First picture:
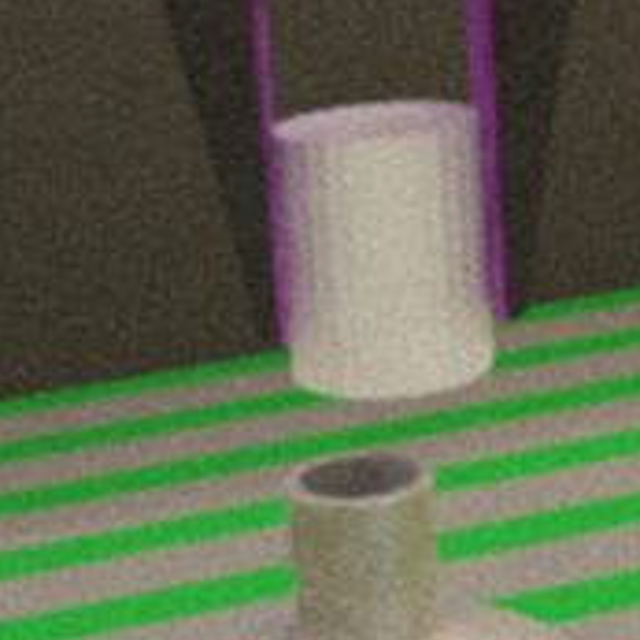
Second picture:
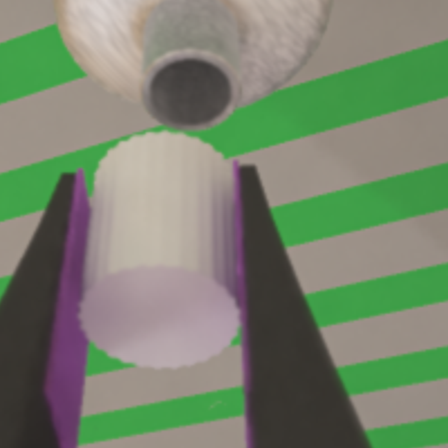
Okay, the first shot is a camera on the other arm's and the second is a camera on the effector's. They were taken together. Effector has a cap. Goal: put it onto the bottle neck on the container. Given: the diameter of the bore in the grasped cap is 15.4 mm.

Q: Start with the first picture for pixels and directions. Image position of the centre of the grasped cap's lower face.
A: (392, 367)
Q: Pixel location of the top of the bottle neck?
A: (357, 476)
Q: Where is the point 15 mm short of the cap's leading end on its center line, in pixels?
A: (381, 218)
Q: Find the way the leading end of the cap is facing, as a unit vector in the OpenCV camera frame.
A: [0.10, 0.92, 0.37]
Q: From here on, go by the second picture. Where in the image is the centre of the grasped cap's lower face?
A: (164, 185)
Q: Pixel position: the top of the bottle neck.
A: (190, 93)
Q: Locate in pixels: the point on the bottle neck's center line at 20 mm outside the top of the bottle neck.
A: (189, 188)
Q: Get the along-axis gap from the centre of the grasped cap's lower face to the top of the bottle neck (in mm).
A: 7.3 mm
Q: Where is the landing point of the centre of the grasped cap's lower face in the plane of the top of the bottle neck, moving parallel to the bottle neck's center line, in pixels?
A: (165, 152)
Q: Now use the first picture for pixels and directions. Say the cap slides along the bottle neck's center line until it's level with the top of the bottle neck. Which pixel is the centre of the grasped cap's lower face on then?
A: (397, 436)
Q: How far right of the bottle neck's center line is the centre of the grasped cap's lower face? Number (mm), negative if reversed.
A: 4.1
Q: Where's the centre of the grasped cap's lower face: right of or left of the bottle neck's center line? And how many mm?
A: Right, 4.1 mm
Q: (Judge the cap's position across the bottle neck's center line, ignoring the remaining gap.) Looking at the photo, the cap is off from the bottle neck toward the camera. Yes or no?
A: No
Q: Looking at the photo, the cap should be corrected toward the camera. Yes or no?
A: Yes
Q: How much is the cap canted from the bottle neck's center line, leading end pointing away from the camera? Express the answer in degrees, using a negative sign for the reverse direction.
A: -0.2
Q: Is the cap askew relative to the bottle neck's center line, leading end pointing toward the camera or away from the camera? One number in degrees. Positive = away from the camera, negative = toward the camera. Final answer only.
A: -0.2
